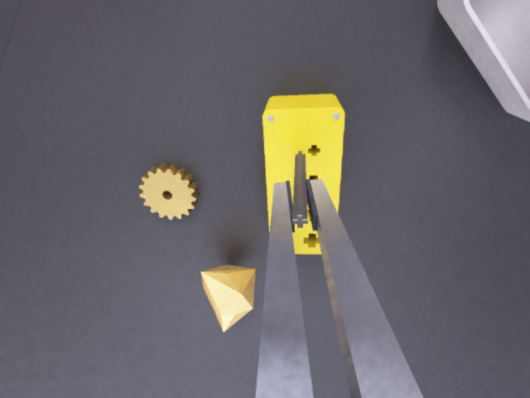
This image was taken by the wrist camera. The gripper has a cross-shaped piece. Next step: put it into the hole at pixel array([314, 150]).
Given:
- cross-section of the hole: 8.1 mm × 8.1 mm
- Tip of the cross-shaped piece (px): [300, 155]
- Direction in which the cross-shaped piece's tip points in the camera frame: [0.10, -0.49, 0.87]
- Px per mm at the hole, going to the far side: 1.4
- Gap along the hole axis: 0.6 mm
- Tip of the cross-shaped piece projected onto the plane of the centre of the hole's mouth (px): [300, 155]
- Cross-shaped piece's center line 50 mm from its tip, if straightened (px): [301, 188]
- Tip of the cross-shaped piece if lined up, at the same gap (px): [314, 151]
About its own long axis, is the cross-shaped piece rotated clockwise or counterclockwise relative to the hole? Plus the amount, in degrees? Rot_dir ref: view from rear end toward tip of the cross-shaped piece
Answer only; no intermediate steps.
Counterclockwise, 2°
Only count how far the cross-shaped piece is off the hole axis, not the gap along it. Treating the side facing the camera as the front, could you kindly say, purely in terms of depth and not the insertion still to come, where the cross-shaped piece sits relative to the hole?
Behind it
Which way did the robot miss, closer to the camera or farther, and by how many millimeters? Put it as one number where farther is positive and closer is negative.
+2.3 mm
